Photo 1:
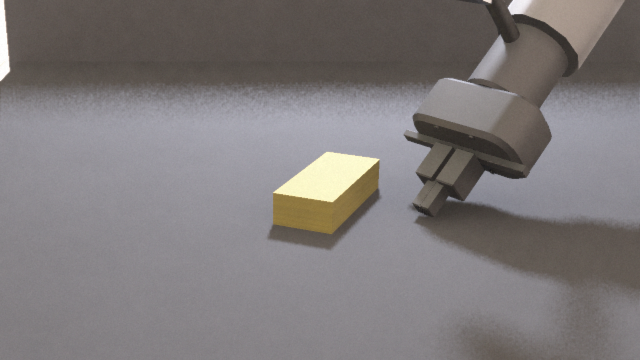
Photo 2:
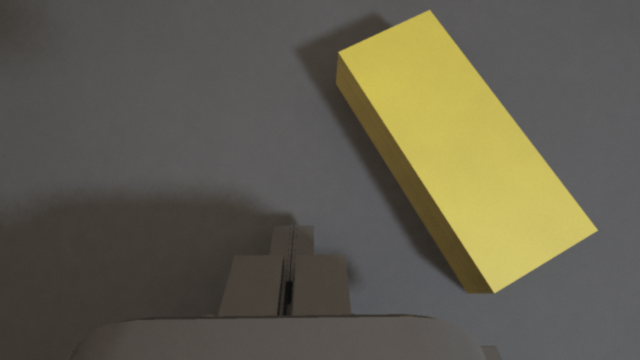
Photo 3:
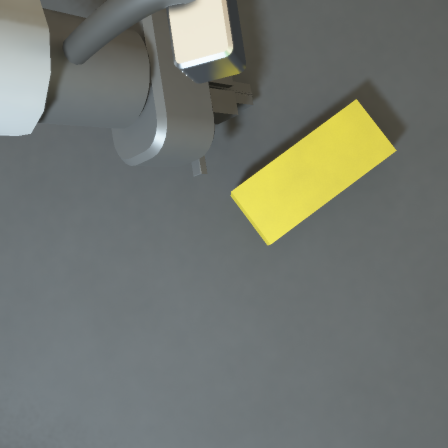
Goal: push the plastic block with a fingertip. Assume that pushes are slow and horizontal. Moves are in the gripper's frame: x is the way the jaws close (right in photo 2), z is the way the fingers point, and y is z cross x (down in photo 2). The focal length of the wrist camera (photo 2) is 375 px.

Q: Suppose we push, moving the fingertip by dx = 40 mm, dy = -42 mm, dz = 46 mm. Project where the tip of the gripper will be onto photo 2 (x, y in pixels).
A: [383, 100]

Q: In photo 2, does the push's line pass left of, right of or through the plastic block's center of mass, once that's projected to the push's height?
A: Left of it

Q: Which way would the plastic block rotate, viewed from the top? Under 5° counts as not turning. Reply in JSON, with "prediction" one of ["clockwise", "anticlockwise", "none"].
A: {"prediction": "clockwise"}
